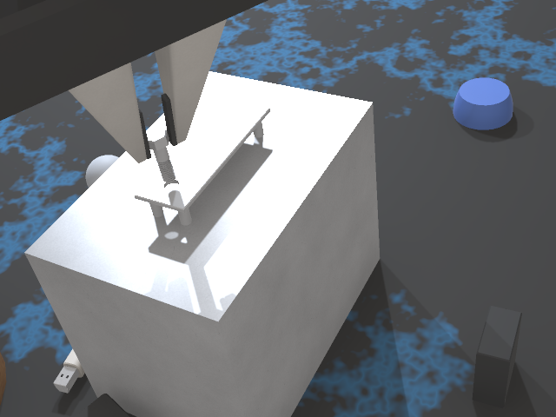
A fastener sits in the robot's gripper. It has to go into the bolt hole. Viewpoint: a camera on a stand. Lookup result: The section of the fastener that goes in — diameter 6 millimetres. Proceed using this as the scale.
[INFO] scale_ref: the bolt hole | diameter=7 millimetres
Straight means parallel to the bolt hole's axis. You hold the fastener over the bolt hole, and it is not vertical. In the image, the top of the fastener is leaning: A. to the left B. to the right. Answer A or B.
A
